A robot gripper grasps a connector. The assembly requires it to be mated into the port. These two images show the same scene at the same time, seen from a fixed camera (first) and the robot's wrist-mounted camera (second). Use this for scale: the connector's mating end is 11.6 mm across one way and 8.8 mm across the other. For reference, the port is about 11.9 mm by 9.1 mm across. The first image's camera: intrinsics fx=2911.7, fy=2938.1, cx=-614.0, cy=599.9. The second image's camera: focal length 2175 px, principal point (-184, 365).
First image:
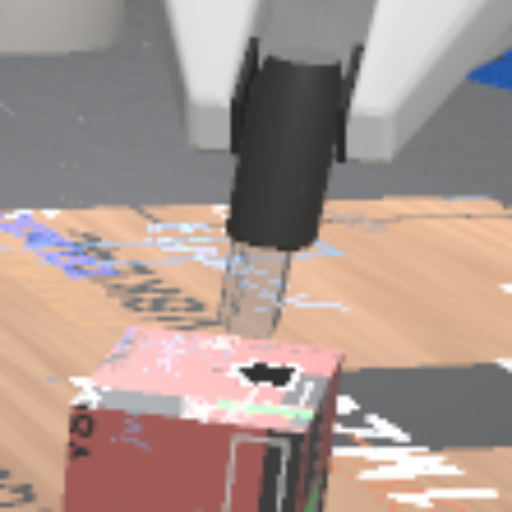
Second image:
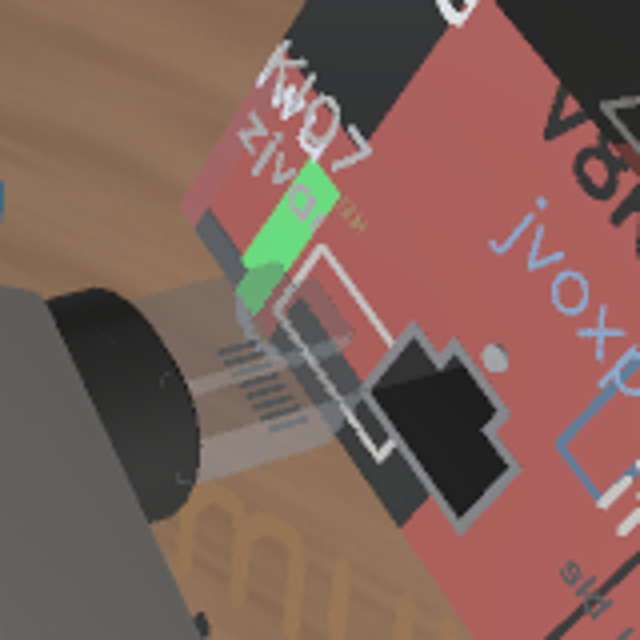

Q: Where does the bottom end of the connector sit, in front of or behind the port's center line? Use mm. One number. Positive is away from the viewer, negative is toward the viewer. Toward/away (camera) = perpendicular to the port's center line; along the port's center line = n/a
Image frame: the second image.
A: 0.6
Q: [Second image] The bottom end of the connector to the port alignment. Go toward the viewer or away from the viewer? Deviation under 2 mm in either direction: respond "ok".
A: ok
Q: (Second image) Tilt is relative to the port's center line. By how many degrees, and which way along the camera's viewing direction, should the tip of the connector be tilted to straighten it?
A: 4° away from the camera
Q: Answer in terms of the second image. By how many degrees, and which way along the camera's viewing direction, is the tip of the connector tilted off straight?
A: 4° toward the camera
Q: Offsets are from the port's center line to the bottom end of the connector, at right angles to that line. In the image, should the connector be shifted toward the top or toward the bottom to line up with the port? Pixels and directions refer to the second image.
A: Toward the bottom
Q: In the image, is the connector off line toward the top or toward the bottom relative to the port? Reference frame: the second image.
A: Toward the top
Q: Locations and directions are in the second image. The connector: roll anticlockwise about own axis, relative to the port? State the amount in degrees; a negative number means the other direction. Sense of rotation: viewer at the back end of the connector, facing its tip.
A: 0
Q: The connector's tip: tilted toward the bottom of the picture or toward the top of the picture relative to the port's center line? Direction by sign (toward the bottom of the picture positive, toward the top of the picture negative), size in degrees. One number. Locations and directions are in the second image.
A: -1
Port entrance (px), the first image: (271, 375)
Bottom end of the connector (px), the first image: (252, 328)
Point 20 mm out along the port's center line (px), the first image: (285, 253)
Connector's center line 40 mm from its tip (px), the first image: (300, 78)
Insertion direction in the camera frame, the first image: [-0.01, 0.93, 0.36]
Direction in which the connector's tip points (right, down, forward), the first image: [-0.06, 0.92, 0.39]
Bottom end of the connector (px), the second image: (305, 351)
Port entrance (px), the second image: (437, 427)
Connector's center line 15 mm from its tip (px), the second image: (132, 401)
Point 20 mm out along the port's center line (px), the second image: (224, 489)
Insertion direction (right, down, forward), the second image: [0.86, -0.20, 0.48]
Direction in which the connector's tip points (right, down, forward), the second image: [0.88, -0.23, 0.42]
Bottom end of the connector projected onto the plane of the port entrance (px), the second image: (401, 326)
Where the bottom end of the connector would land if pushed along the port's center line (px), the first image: (246, 384)
